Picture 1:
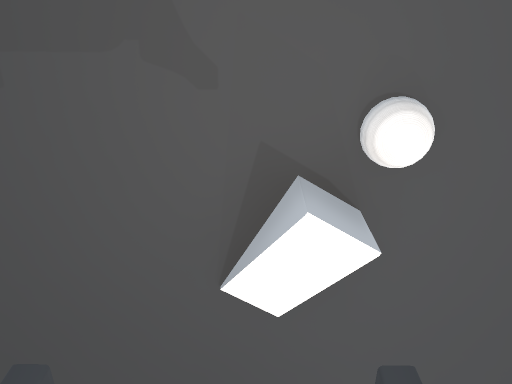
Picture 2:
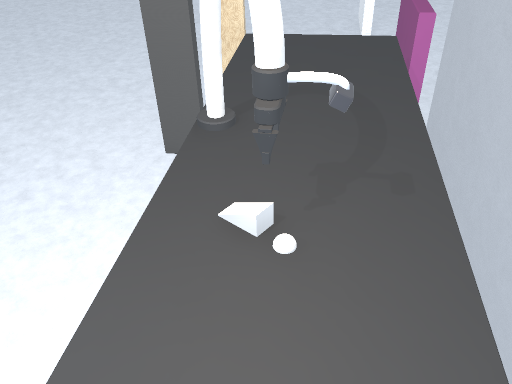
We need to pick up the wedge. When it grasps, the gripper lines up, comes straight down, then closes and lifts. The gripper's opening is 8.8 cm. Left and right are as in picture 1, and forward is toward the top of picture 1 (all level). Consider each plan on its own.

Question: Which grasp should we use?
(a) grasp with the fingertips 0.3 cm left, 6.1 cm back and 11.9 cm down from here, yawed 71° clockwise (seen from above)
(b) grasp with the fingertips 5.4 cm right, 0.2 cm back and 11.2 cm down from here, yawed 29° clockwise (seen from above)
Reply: (b)
